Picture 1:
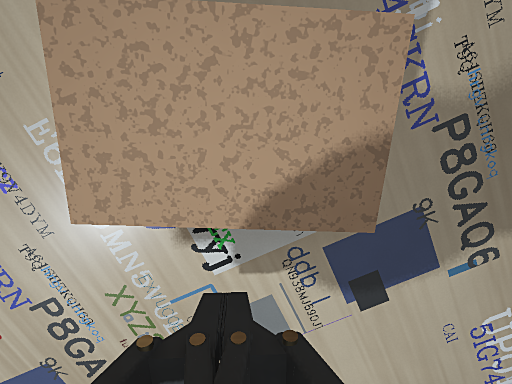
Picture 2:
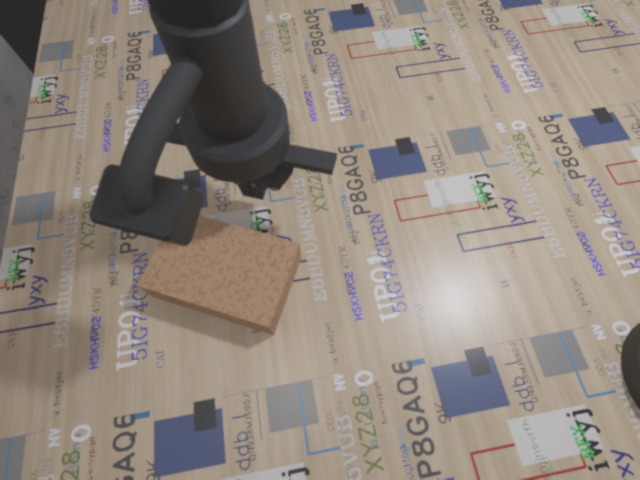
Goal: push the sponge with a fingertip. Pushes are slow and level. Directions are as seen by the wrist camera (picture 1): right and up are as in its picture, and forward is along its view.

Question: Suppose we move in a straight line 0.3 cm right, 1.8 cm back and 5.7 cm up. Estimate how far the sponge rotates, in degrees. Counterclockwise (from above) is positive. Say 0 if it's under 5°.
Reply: 0

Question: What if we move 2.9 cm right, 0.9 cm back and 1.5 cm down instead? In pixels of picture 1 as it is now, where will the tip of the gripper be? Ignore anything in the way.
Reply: (307, 359)
